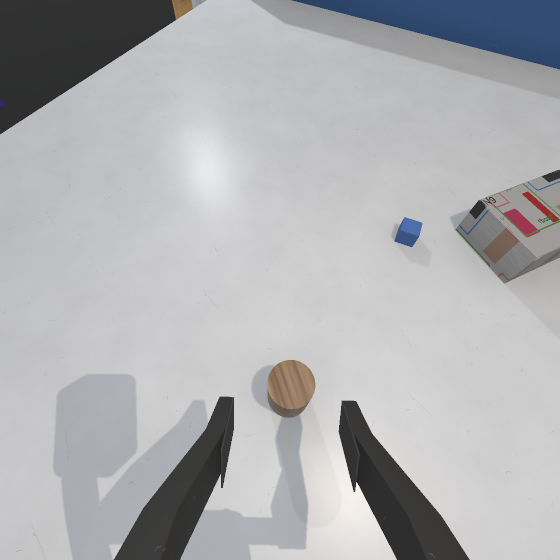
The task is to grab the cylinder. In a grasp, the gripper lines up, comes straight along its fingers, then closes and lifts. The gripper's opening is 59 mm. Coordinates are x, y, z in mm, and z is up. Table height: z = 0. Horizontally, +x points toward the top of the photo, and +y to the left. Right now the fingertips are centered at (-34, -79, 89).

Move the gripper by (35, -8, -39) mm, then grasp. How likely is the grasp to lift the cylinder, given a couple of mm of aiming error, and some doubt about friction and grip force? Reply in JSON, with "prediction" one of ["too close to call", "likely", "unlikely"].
{"prediction": "too close to call"}

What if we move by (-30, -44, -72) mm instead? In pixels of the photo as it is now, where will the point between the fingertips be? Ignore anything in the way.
(345, 473)

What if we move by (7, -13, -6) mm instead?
(308, 403)

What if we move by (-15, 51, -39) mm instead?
(204, 448)

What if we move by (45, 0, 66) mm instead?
(293, 287)

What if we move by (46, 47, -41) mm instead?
(220, 354)

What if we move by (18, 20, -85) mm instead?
(257, 404)

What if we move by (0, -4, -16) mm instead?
(292, 418)

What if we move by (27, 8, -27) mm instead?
(272, 376)
